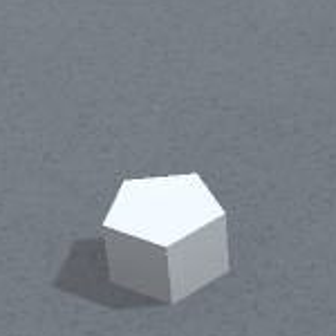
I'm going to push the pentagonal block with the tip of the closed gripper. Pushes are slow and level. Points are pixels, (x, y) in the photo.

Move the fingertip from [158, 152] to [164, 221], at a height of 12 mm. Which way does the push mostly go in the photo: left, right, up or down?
down

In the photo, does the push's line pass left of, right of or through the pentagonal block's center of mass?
Through it

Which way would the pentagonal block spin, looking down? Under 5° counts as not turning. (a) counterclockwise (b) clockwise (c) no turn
c
